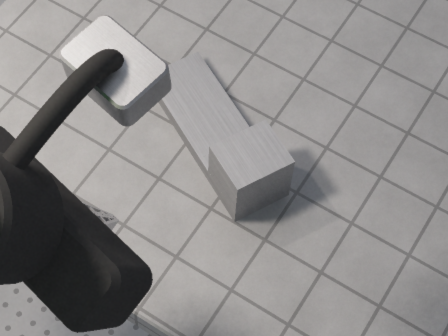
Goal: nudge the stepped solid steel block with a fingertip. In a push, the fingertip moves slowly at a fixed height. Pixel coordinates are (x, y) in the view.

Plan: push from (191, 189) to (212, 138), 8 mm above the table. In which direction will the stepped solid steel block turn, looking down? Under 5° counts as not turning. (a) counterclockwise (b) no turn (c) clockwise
c
